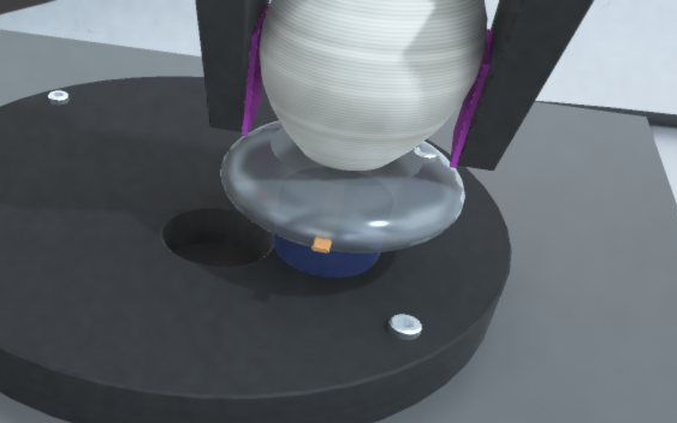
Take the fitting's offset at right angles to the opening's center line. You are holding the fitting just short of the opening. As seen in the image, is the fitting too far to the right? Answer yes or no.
Yes
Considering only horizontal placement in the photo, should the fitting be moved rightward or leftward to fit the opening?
It should be moved leftward.
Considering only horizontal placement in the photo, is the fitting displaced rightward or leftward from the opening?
It's displaced rightward.
